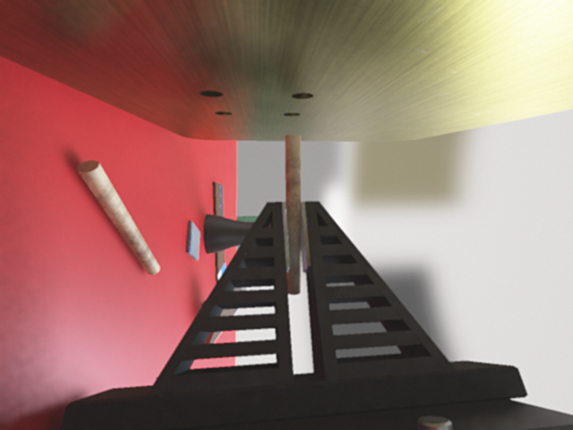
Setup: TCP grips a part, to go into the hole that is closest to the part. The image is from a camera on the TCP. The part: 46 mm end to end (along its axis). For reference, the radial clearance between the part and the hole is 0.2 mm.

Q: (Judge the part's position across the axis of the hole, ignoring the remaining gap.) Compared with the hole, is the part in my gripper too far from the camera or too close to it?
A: It's too close to the camera.
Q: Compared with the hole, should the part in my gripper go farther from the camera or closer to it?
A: It should go farther from the camera.
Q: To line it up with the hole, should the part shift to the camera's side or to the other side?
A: the other side
